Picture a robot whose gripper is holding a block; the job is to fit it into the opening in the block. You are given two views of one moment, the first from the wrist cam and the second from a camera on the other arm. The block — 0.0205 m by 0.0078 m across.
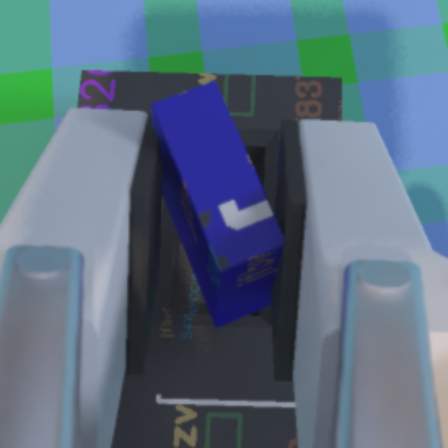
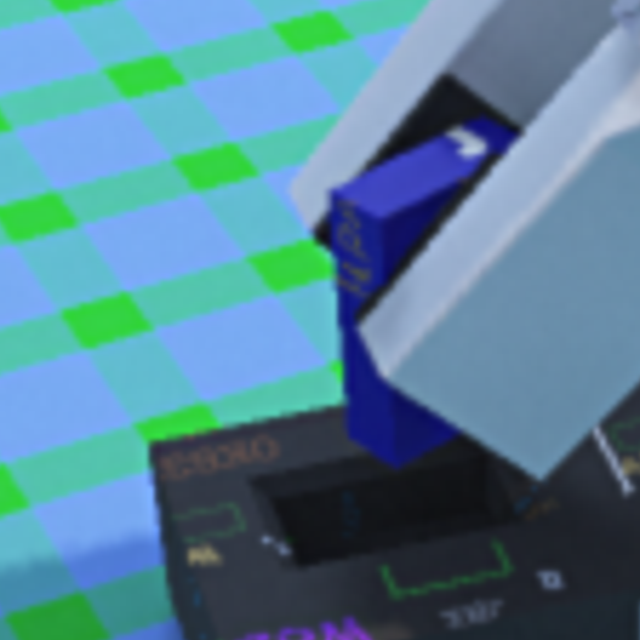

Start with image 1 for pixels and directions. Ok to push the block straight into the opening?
Not yet. Tilt the block's upper end 3 deg left, pivoting on its lower end. Turn it 25 deg clockwise, as seen from its upper end. Shift the block 5.8 mm away from the camera. Then push it straight in.
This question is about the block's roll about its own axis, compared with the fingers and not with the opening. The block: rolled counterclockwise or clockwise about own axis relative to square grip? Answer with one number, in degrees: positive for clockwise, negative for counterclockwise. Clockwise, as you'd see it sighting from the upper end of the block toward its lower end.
-25
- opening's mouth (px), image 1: (219, 222)
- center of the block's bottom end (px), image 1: (213, 244)
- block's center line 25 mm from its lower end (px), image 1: (216, 183)
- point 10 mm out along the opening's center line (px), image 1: (216, 200)
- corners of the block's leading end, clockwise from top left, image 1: (158, 186), (212, 166), (271, 305), (215, 328)
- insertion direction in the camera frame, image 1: [-0.01, 0.46, 0.89]
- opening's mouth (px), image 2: (394, 497)
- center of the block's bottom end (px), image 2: (445, 414)
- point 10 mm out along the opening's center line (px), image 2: (390, 422)
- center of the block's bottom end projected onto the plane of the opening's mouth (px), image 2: (447, 486)
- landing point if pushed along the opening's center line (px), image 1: (216, 263)
